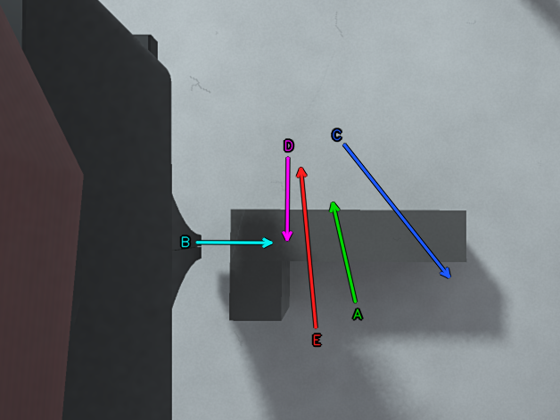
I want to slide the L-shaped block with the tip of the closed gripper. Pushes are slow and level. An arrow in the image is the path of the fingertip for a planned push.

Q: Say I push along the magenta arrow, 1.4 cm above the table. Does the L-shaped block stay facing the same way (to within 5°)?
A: No
